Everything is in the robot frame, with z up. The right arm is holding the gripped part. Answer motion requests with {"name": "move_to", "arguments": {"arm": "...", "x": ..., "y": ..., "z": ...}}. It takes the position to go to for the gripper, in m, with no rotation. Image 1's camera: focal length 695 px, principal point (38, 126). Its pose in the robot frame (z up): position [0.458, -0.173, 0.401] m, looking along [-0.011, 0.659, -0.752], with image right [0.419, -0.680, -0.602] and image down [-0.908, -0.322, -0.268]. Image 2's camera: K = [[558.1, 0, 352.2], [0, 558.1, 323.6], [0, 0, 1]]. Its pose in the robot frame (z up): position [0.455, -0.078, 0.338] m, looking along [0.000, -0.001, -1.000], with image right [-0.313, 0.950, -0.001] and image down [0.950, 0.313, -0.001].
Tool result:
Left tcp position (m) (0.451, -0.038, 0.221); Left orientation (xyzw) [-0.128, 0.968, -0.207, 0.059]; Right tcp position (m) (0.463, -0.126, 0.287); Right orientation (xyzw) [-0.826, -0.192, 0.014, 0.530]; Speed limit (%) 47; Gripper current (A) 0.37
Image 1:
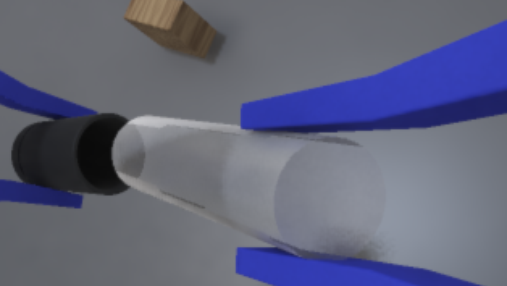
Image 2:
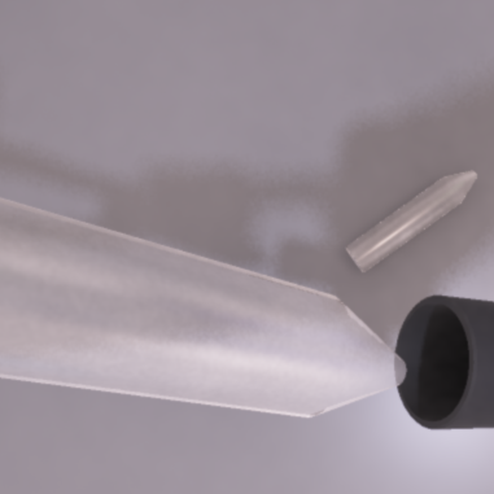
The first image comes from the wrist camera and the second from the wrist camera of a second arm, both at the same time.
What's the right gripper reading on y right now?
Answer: -0.126 m
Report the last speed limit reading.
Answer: 47%
